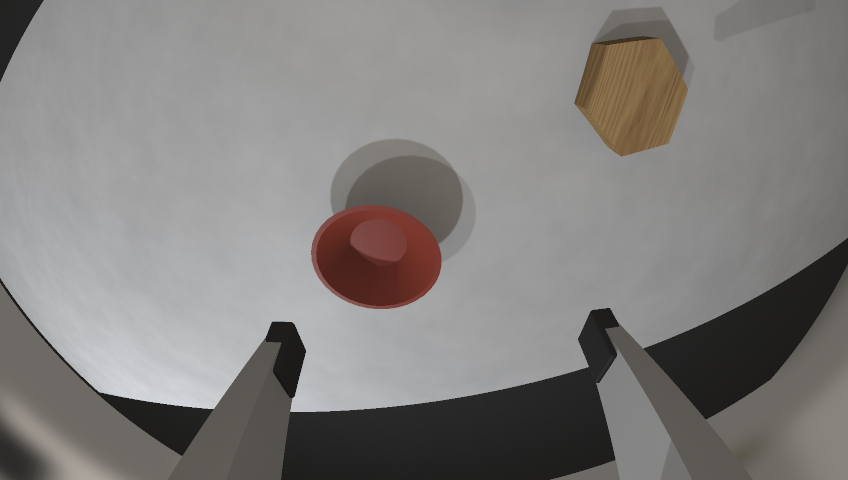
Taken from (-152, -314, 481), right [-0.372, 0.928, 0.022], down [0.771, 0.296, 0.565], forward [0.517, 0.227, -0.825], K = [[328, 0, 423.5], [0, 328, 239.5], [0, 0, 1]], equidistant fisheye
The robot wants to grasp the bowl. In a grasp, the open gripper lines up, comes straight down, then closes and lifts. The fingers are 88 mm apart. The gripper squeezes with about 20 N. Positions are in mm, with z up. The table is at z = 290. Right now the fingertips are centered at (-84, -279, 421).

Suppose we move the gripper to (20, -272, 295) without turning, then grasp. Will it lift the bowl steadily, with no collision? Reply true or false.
false

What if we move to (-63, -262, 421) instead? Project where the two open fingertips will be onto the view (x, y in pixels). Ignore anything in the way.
(341, 382) and (579, 367)

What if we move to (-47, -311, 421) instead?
(217, 365) and (444, 376)

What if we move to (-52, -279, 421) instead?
(293, 383) and (527, 379)

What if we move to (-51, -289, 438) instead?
(258, 417) and (513, 421)
